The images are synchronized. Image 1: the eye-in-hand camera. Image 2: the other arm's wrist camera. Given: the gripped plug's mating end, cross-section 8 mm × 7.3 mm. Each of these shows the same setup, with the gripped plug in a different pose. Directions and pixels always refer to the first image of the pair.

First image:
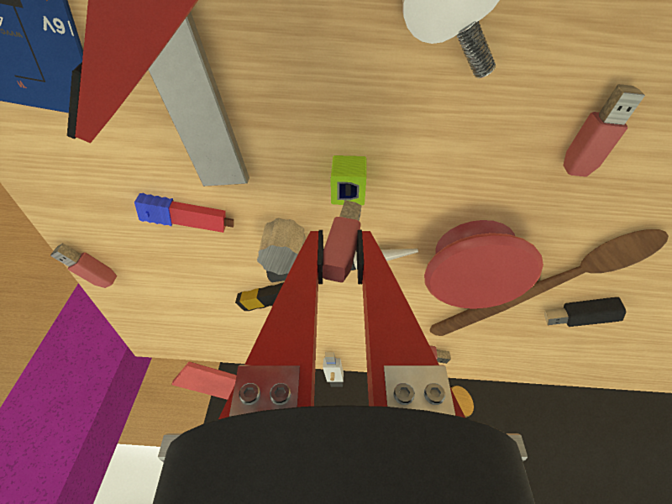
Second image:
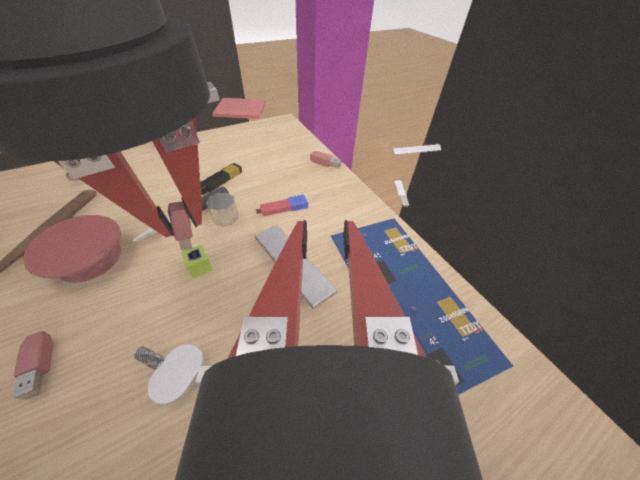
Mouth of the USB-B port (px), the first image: (348, 191)
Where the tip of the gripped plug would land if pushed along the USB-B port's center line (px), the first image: (353, 191)
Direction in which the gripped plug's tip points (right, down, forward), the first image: [0.22, -0.73, 0.65]

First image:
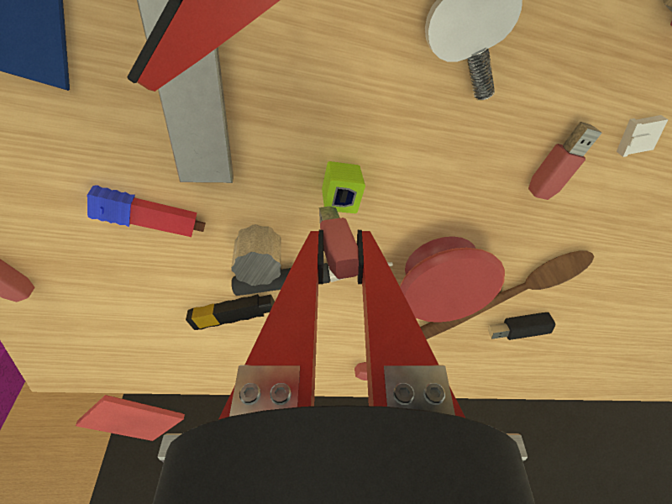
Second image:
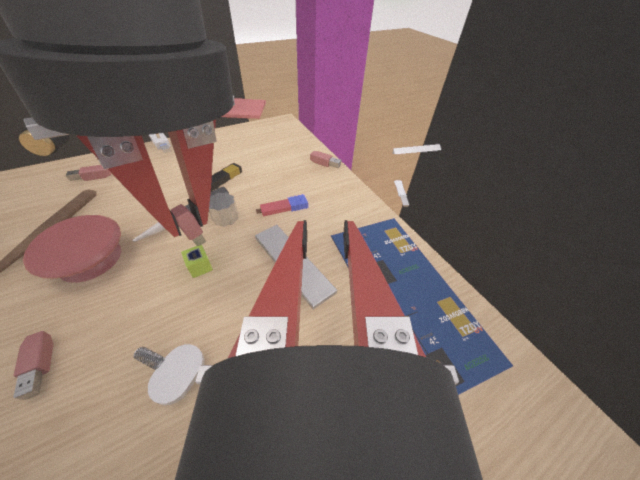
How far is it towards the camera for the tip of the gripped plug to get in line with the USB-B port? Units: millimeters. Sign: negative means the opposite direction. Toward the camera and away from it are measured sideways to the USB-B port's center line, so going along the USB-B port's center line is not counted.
+2.1
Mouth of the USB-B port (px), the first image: (344, 197)
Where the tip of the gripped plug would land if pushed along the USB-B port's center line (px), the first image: (326, 204)
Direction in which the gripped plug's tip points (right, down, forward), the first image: [-0.21, -0.62, 0.76]
